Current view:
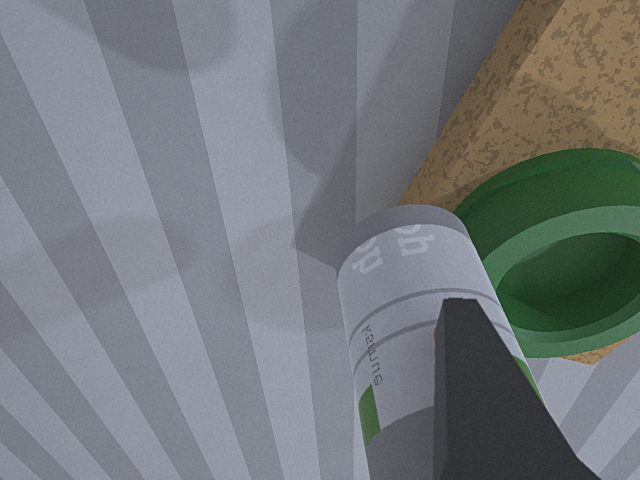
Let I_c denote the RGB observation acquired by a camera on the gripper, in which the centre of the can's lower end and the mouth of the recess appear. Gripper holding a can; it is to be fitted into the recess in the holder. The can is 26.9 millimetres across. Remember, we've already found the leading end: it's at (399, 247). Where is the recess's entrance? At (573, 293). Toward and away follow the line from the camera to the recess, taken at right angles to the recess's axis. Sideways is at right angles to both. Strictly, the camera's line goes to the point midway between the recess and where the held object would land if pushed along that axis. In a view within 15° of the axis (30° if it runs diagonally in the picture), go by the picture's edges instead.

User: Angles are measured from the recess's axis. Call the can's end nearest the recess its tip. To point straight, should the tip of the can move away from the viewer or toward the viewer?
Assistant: away
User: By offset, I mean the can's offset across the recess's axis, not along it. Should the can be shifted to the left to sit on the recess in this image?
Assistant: No
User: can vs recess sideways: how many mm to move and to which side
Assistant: 30.4 mm, right
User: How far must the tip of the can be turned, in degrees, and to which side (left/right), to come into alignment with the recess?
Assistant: 4 degrees, right
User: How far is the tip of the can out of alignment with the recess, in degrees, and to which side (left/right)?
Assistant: 4 degrees, left
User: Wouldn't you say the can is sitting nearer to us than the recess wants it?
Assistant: Yes
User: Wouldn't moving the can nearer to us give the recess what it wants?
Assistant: No
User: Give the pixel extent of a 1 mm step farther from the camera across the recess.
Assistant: 2.6
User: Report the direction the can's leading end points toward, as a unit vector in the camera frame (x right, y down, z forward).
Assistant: [-0.10, -0.71, 0.70]
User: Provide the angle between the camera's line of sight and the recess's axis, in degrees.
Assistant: 55 deg
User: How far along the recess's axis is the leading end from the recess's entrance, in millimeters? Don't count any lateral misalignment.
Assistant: 1.3 mm
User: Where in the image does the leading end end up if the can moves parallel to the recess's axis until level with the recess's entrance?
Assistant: (398, 243)
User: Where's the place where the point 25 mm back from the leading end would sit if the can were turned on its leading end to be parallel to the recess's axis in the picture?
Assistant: (418, 353)
